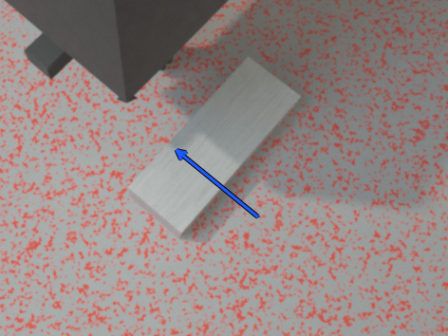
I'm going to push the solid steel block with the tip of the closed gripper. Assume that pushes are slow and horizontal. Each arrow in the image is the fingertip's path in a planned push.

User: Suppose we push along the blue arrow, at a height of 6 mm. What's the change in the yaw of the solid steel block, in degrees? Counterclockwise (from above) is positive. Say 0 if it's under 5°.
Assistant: -41

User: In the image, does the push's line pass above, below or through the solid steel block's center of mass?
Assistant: Below it

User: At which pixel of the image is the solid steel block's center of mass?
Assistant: [214, 147]

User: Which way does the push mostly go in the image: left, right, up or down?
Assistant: left

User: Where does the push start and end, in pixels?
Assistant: From [257, 216] to [177, 150]
